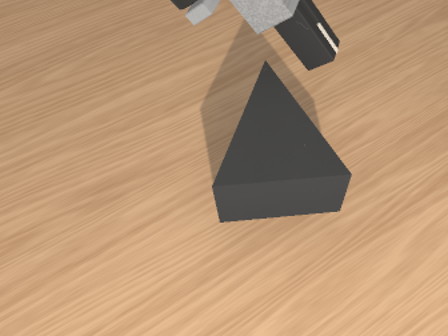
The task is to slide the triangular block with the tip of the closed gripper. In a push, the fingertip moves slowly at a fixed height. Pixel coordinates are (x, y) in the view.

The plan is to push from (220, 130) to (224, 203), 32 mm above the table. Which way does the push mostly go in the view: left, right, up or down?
down

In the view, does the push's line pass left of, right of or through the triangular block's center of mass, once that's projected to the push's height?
Left of it

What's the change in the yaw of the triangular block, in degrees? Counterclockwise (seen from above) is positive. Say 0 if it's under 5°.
15
